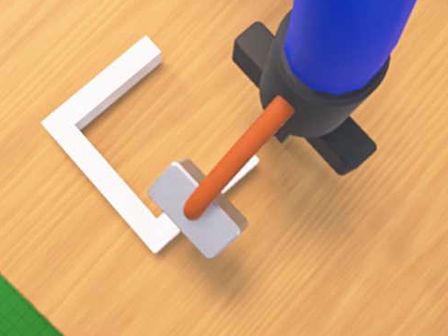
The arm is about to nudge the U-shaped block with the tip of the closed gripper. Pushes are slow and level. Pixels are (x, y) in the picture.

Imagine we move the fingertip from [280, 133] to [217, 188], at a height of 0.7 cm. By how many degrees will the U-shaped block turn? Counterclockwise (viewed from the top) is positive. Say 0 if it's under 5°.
-16
